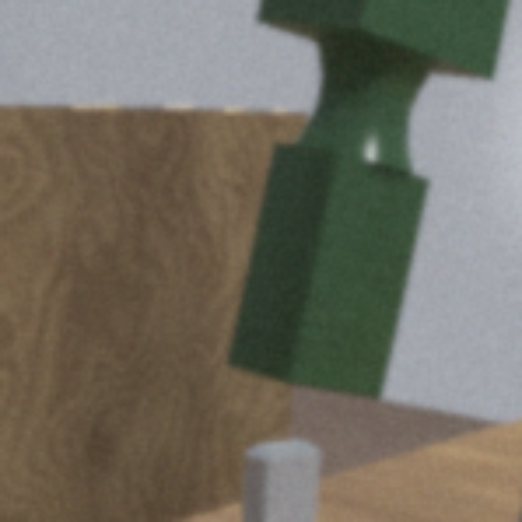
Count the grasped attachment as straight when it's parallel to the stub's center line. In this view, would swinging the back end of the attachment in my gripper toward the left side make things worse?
No
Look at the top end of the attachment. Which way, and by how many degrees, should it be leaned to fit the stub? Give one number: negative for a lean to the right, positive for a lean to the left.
+9°
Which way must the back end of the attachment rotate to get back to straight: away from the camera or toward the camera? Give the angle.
Toward the camera, 6°
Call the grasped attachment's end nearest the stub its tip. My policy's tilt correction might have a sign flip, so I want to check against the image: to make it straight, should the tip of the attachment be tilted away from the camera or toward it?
The tip should be tilted away from the camera.
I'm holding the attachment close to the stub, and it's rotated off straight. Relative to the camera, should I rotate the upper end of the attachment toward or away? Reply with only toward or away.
toward
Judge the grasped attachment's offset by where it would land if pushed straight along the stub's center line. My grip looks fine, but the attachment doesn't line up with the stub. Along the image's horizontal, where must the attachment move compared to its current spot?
To the left of it.
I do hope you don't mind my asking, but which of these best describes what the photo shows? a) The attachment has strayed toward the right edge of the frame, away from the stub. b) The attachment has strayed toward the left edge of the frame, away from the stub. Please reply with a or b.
a
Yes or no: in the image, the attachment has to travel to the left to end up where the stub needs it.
Yes
